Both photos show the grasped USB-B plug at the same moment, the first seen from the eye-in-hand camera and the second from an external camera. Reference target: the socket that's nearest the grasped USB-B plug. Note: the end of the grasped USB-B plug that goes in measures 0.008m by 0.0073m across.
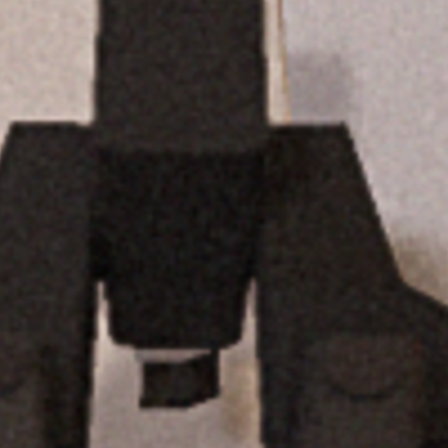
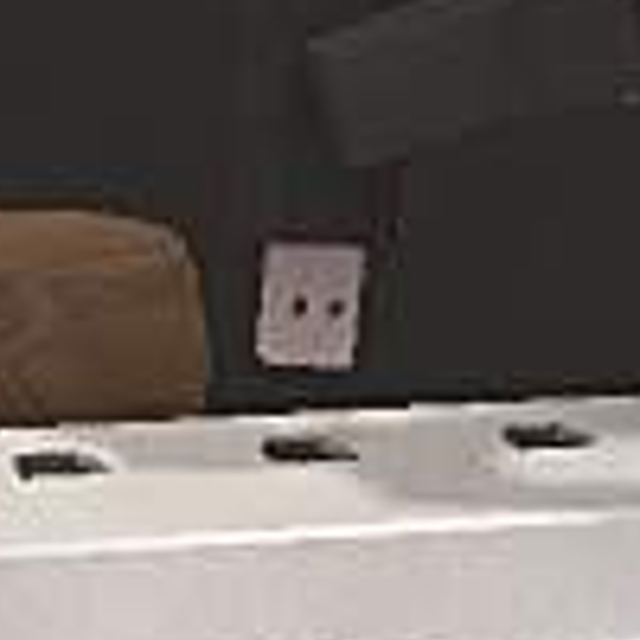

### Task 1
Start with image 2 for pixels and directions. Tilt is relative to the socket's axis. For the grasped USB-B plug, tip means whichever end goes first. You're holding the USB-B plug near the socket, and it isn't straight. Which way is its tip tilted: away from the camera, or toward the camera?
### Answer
toward

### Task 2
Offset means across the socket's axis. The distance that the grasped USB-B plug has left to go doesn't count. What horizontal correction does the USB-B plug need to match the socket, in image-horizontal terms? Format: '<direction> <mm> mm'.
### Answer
right 1 mm

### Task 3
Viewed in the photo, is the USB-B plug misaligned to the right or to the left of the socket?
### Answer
Left

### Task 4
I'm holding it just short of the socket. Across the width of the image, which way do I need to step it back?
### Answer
To the right.

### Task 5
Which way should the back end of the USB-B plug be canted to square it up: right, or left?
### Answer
It should be canted left.

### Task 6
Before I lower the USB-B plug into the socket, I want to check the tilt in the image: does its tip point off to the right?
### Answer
No

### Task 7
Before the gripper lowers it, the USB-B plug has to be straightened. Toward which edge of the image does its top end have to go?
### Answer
Left

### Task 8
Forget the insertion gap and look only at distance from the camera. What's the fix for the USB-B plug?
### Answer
Move it away from the camera.
